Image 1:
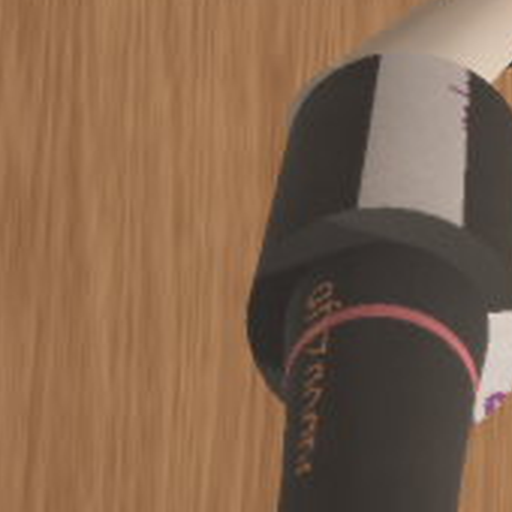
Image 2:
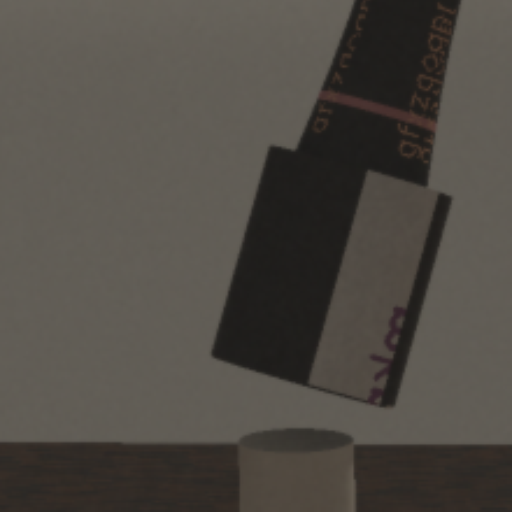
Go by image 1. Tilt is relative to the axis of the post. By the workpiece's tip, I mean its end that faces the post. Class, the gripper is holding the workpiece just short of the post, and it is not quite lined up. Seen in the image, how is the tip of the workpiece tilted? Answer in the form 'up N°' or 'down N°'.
up 17°

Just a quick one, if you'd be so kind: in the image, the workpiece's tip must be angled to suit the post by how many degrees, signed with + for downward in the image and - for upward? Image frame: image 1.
+17°

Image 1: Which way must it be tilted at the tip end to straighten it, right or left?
right

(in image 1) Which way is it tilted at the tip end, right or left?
left

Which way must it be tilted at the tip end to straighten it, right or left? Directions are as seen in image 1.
right

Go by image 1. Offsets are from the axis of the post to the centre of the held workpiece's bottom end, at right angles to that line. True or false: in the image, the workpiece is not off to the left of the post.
True

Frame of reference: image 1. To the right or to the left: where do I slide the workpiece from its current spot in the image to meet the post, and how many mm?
To the left, 5.9 mm

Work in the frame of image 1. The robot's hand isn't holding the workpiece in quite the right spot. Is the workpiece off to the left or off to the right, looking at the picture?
It's off to the right.
